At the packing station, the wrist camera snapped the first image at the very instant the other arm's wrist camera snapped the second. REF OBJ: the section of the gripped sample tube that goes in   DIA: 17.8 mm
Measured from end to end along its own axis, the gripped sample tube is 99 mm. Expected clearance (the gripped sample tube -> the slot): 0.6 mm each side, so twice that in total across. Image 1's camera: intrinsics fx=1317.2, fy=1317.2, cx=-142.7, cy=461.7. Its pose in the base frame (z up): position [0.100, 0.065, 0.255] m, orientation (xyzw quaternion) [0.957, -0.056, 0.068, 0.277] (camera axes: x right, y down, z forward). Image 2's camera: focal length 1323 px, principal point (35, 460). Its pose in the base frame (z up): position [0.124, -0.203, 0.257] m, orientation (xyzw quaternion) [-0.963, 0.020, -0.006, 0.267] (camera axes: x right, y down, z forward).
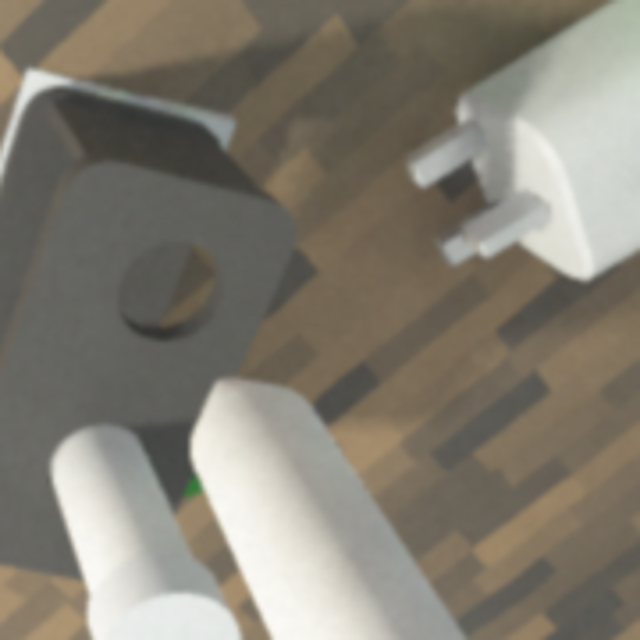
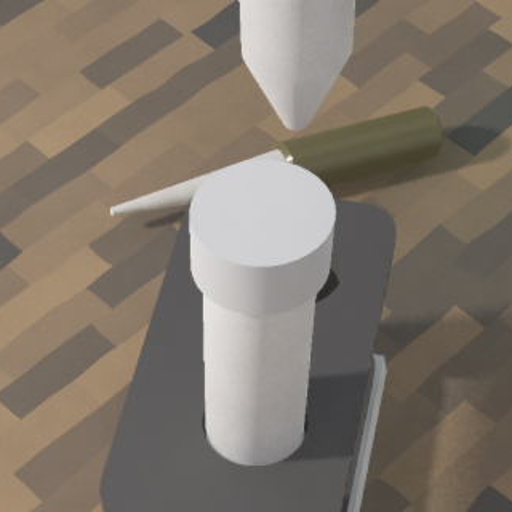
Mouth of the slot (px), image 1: (171, 292)
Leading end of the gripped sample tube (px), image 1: (227, 391)
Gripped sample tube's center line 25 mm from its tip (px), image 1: (272, 473)
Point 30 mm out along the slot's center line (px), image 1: (218, 367)
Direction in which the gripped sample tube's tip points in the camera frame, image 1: [0.00, -0.49, 0.87]
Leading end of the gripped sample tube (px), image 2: (296, 121)
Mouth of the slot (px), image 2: (293, 269)
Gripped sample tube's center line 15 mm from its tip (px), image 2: (296, 51)
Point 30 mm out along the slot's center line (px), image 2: (300, 157)
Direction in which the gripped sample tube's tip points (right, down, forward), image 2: [0.16, 0.55, 0.82]
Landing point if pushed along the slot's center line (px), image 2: (287, 269)
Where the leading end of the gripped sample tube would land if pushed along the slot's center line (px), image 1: (165, 291)

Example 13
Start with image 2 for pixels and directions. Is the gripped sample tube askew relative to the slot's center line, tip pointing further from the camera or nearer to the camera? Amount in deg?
0.6 degrees nearer

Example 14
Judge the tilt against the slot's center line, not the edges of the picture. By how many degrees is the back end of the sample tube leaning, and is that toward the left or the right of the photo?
2.5°, toward the left.

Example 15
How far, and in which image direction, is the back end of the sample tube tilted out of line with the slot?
2.5° to the left

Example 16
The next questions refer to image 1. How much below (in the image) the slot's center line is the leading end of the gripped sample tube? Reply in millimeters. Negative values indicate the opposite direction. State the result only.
-0.1

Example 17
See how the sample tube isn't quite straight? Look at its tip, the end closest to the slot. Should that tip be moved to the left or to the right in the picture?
Left

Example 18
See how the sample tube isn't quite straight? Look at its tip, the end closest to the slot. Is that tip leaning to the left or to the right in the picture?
Right
